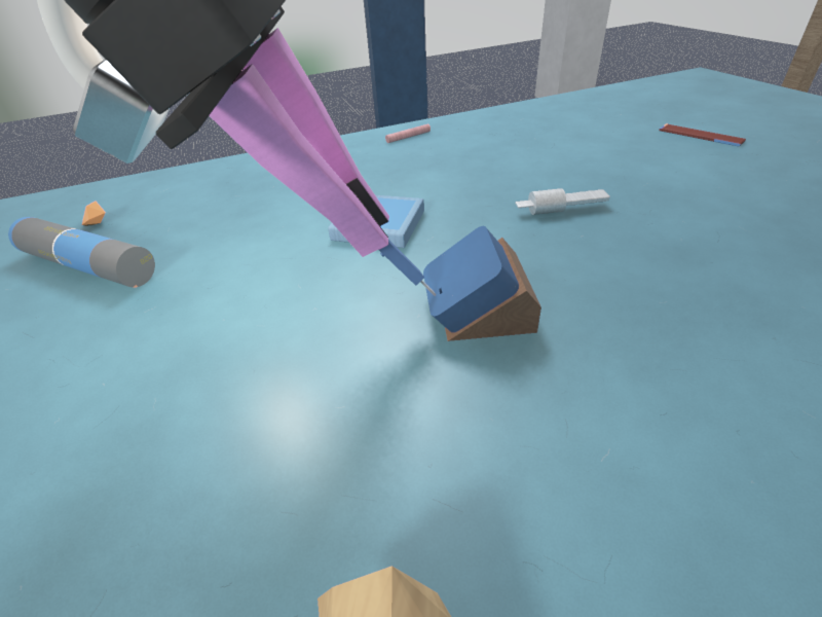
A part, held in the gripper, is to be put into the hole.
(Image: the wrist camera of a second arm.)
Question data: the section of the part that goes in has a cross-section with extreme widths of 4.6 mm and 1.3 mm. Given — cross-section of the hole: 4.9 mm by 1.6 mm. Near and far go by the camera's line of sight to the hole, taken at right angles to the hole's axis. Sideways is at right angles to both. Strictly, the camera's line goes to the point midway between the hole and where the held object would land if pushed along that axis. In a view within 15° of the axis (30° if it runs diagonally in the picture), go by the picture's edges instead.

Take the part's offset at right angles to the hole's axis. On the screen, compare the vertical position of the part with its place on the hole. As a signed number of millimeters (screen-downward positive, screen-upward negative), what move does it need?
-4 mm
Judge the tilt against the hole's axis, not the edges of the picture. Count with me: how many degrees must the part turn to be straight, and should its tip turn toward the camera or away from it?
3 degrees, away from the camera.
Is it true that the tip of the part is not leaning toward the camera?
No
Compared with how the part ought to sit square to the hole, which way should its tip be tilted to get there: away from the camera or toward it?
Away from the camera
